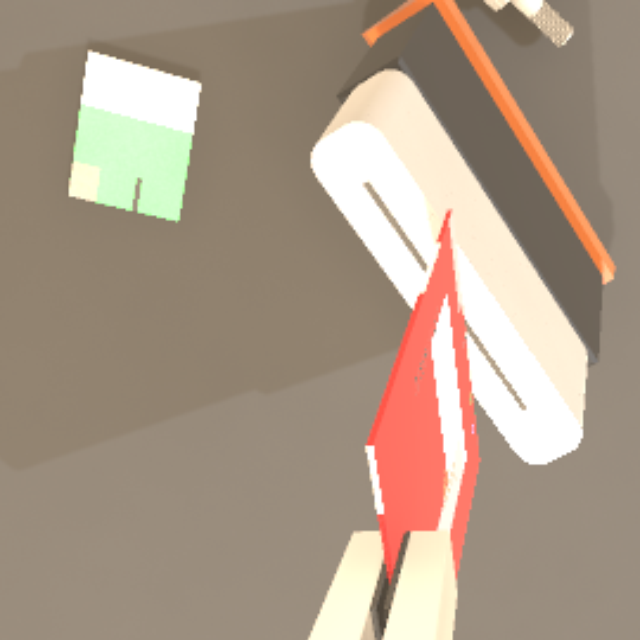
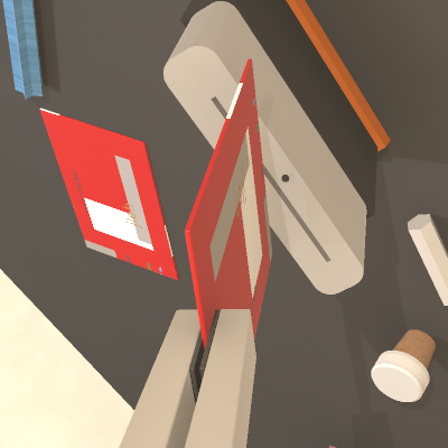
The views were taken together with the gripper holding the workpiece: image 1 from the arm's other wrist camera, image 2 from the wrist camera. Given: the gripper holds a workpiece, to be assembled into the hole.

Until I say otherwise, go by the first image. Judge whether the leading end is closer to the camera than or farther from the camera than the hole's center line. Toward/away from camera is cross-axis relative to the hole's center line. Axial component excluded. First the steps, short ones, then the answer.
The first image: leading end at (464, 342), hole at (449, 302)
The second image: leading end at (261, 162), hole at (274, 184)
Let g be the gap along the axis, d the offset away from the first image's camera, and s the offset to the right in the first image
s ≈ 4.8 mm
In the first image it looks 6.5 mm out along the axis: 0.42 g + 0.91 d - 0.02 s = 6.5
In the second image it looks -4.6 mm out along the axis: 0.46 g - 0.89 d - 0.05 s = -4.6
Solving: g = 2.4 mm, d = 6.1 mm
Answer: farther

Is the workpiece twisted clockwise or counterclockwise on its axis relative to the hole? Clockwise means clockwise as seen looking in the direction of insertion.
clockwise

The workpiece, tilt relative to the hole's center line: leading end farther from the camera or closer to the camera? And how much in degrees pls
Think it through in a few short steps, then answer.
If it were straight, the workpiece would be seen about 26° from end-on
It's seen about 27° from end-on
Its rear end leans 27 - 26 = 1° farther from the camera, so its leading end points closer to the camera
Answer: 1° closer
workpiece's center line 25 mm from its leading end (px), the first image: (449, 403)
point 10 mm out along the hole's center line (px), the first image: (443, 324)
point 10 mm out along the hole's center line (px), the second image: (270, 201)
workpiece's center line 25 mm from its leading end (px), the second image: (249, 207)
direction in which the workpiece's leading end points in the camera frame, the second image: [-0.01, -0.57, 0.82]
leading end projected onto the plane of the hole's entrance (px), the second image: (262, 158)
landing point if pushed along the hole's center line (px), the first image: (466, 337)
